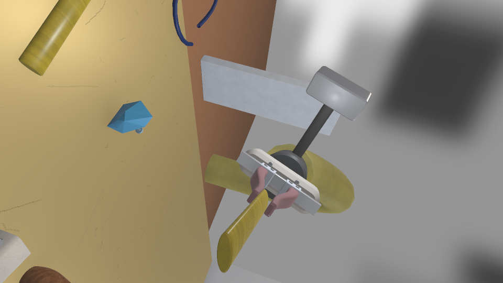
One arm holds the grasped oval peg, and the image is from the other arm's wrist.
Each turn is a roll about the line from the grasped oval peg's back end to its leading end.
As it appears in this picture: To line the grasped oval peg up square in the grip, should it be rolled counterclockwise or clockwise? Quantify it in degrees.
clockwise, 30 degrees
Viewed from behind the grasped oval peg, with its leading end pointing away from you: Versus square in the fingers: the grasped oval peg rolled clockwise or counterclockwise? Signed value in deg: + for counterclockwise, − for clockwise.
-30
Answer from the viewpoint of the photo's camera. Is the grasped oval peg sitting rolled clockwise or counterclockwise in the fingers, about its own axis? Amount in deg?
counterclockwise, 30 degrees
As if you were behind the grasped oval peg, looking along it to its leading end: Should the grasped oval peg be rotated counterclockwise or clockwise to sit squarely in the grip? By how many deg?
counterclockwise, 30 degrees
